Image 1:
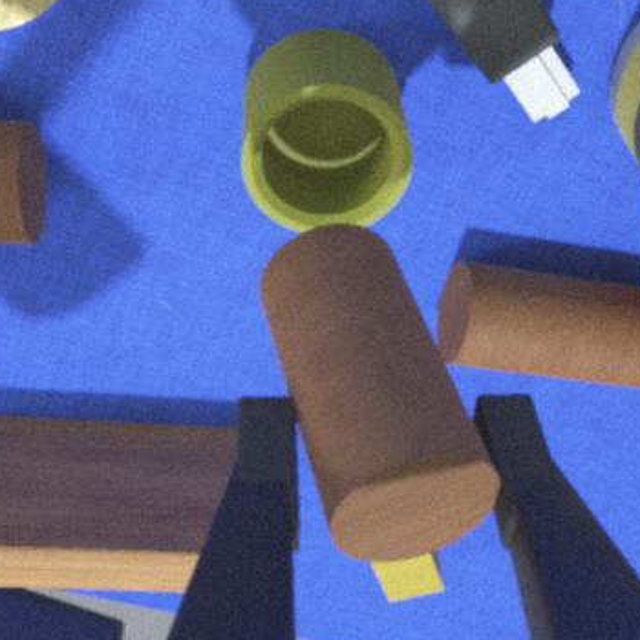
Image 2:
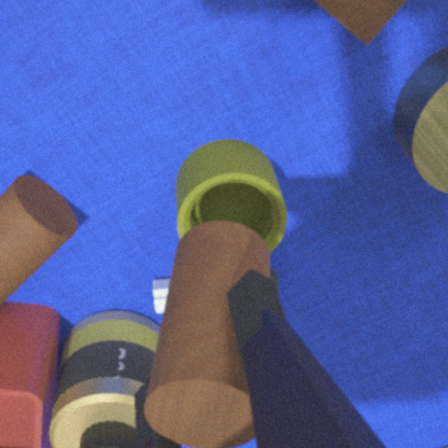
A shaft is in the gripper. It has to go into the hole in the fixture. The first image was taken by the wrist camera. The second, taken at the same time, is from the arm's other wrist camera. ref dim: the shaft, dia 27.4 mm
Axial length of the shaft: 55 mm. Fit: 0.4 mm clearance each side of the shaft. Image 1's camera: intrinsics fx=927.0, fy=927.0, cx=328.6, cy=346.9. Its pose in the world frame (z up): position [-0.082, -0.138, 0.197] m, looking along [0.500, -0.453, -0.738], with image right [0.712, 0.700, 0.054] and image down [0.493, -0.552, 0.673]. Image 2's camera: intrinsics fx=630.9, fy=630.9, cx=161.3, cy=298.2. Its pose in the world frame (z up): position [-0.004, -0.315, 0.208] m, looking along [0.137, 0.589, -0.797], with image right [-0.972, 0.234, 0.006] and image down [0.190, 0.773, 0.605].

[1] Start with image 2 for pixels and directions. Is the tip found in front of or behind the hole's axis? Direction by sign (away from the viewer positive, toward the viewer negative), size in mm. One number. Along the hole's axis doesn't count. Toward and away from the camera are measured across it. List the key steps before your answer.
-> Image 2: tip at (222, 258), hole at (232, 223)
Image 1: tip at (328, 280), hole at (327, 164)
Let g be the gap along the axis, d the offset away from image 2's camera, and s the offset to the right in image 2
s ≈ -4.8 mm
In image 2 it looks 9.4 mm out along the axis: 0.52 g + 0.86 d + 0.02 s = 9.4
In image 1 it looks 21.8 mm out along the axis: 0.52 g - 0.53 d - 0.67 s = 21.8
Solving: g = 29.1 mm, d = -6.5 mm
Answer: -6.5

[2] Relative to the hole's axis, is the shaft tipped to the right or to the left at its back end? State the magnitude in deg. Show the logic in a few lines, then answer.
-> Tip at (222, 258)
50 mm back along its center line: (205, 398)
If it were straight, that would be at (240, 381)
The difference has a component of 38.2 px to the left
At about 4.36 px/mm, that's 38.2 / 4.36 = 8.8 mm
Its back end leans asin(8.8 / 50) = 10° that way, so its tip points to the right
Answer: Left, 10°

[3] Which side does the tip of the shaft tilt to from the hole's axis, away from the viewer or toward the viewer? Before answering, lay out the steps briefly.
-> If it were straight, the shaft would be seen about 34° from end-on
It's seen about 41° from end-on
Its back end leans 41 - 34 = 7° away from the viewer, so its tip points toward the viewer
Answer: Toward

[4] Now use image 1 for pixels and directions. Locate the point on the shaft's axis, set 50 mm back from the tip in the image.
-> (406, 484)

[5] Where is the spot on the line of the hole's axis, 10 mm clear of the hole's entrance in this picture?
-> (330, 190)

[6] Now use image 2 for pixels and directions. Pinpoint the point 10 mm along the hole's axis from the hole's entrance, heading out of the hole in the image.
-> (235, 239)

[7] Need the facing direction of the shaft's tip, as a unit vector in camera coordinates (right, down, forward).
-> [0.15, -0.70, 0.70]

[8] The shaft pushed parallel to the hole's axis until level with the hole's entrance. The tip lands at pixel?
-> (214, 209)

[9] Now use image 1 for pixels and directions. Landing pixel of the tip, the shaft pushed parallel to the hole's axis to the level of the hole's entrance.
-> (321, 197)

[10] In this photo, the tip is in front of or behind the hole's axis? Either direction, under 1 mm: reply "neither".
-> Behind

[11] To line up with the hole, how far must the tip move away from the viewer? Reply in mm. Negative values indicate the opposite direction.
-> -7.8
